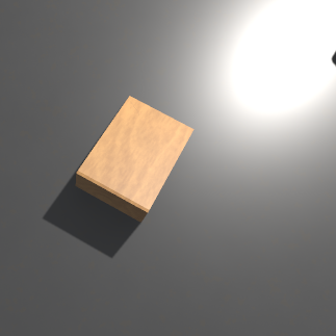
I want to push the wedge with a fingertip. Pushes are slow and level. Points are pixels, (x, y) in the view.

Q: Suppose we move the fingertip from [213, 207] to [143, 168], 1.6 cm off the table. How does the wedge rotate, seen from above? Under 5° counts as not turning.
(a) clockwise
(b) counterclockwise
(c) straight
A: c
